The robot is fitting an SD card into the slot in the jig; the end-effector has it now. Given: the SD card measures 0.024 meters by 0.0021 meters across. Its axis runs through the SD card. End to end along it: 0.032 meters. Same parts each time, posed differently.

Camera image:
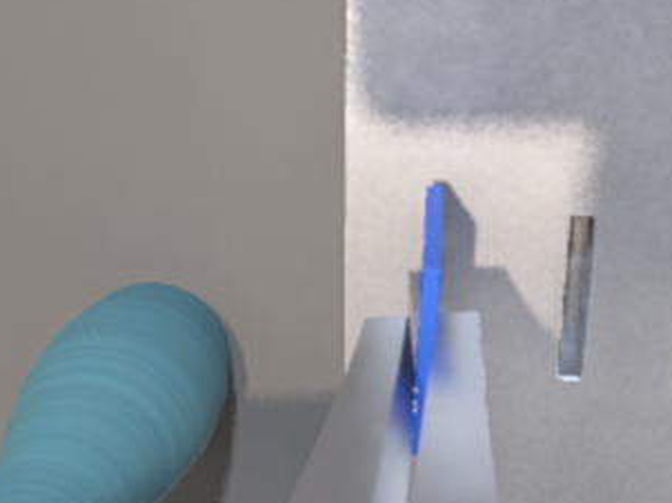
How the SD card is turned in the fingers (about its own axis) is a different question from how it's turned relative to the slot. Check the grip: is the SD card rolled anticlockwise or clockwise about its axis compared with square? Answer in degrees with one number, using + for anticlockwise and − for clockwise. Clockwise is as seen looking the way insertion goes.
-8

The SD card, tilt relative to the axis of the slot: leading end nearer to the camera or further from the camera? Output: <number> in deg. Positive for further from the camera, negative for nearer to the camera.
-1

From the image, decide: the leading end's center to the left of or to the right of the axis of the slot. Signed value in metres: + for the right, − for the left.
-0.021

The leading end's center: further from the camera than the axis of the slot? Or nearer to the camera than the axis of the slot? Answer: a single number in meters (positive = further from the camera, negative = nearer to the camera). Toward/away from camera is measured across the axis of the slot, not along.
-0.006

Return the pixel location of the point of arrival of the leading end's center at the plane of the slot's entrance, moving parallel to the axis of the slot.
(431, 253)

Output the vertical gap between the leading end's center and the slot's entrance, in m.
0.006 m

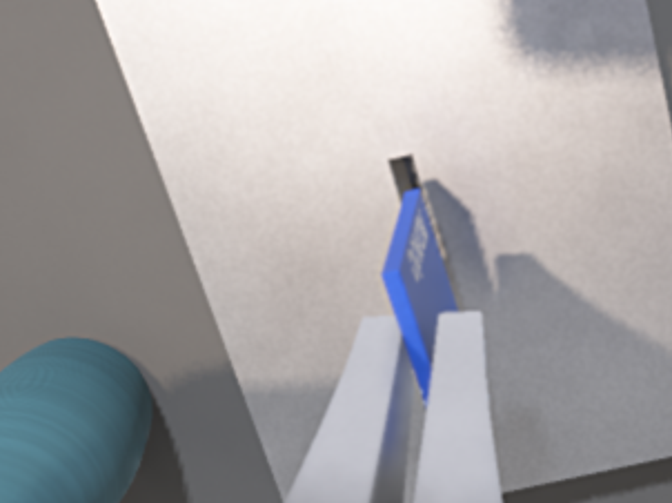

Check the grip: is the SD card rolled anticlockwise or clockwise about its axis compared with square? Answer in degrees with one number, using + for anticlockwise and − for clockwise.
12

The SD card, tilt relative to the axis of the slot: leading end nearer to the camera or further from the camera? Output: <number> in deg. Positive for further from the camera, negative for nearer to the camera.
0

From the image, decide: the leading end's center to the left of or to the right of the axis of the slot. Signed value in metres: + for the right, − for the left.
0.003

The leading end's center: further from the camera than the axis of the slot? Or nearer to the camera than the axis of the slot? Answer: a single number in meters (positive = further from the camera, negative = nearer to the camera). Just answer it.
0.000

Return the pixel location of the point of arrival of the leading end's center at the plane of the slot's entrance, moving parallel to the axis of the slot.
(442, 246)

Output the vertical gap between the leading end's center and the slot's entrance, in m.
0.010 m

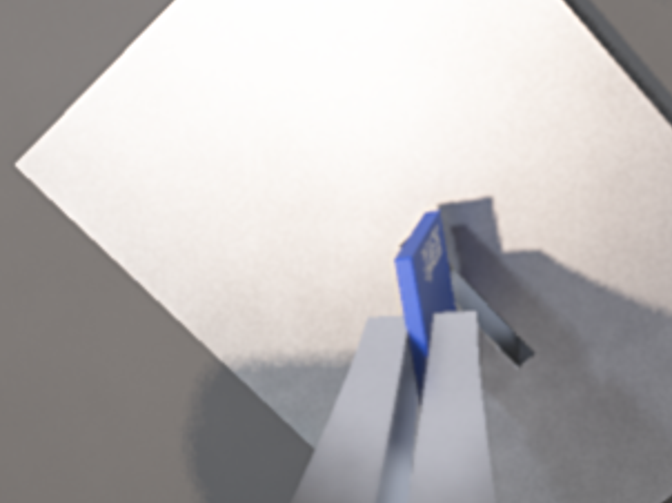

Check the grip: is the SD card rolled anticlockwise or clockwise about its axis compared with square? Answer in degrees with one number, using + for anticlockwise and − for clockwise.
5

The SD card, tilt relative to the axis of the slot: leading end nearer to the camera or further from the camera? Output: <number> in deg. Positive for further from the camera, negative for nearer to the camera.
4

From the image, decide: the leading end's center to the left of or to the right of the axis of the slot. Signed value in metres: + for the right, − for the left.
-0.003

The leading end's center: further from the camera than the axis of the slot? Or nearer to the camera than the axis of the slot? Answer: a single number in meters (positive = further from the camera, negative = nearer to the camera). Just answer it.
-0.002

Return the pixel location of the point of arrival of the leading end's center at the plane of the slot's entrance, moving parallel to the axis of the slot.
(449, 280)

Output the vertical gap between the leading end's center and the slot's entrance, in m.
0.007 m

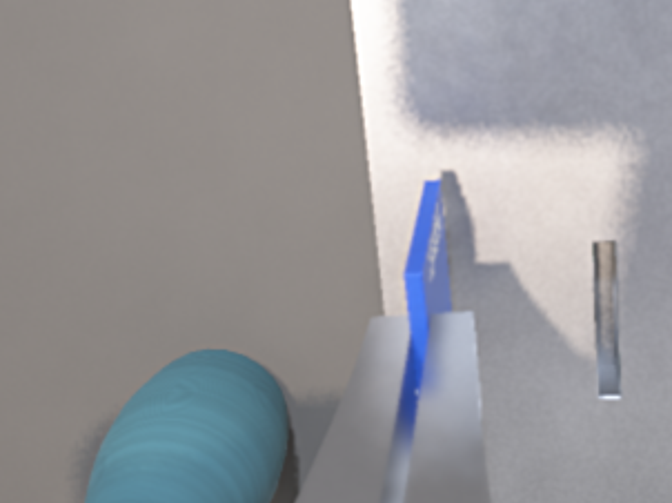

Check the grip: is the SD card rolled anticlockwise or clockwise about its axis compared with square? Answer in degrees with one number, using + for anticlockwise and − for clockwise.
0

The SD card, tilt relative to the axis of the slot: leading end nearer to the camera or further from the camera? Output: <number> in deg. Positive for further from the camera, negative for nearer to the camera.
-5

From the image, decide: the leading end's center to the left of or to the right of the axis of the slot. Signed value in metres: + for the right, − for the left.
-0.024

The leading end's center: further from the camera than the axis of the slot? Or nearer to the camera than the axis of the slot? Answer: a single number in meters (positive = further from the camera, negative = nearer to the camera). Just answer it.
-0.014

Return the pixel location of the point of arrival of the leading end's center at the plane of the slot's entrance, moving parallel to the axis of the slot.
(445, 234)

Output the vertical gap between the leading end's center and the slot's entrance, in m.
0.013 m

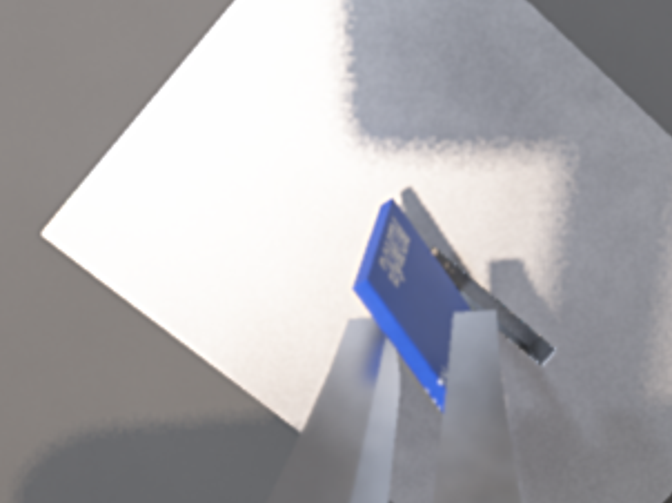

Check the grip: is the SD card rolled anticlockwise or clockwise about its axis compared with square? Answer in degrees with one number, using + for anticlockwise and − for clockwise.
29

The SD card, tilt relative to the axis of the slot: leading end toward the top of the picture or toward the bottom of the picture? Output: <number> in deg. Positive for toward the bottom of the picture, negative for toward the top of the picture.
-10

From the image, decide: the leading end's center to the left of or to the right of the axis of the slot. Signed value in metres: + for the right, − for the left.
-0.010

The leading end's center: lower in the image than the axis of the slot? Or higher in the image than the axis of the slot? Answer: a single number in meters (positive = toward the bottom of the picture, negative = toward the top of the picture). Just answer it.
-0.009

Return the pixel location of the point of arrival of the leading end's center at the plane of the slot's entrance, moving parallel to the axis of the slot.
(425, 249)

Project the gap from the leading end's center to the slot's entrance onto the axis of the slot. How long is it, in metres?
Hard to tell when looking along the axis: probably 0.007 to 0.028 m. A side view would help.

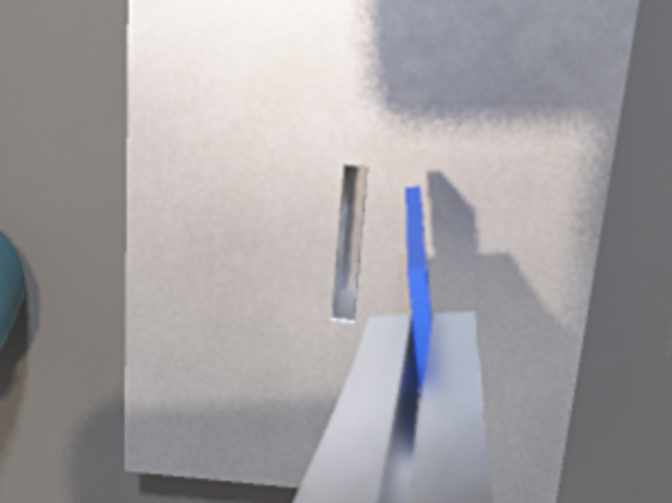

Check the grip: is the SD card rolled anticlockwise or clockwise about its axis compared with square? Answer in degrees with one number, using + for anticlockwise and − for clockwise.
0

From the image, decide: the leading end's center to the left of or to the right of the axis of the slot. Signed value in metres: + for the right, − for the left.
0.011

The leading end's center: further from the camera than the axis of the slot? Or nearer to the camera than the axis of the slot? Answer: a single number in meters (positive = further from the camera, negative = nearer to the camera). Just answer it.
-0.006

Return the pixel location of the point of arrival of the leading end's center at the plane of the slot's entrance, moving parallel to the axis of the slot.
(426, 221)

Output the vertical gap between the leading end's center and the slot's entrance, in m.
0.021 m

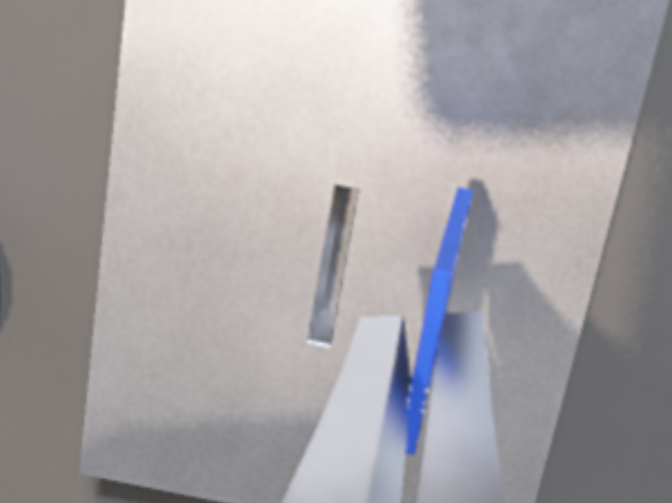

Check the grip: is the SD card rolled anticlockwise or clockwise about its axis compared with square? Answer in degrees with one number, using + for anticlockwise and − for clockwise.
-15

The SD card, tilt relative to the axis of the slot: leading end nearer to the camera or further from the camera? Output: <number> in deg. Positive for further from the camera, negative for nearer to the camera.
-1

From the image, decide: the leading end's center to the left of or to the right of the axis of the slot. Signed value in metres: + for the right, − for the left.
0.016

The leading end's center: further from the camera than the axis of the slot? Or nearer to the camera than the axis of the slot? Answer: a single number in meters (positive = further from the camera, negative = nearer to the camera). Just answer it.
-0.010

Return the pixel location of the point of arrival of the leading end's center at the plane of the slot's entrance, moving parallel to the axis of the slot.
(454, 242)

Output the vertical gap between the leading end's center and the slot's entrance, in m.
0.011 m

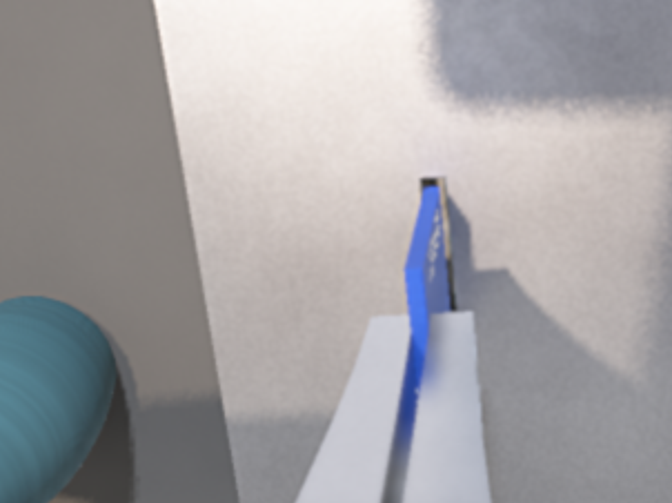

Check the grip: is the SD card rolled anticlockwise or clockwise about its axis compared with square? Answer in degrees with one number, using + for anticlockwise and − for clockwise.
0

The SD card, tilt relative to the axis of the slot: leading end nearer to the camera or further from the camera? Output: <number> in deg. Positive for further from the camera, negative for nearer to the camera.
0

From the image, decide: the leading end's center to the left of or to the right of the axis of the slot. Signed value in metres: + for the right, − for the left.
0.000

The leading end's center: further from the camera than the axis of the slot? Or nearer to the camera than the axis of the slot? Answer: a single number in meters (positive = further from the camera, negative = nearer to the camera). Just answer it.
0.000

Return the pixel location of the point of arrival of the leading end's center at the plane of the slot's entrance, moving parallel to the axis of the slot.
(440, 265)

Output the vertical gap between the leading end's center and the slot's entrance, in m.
0.002 m
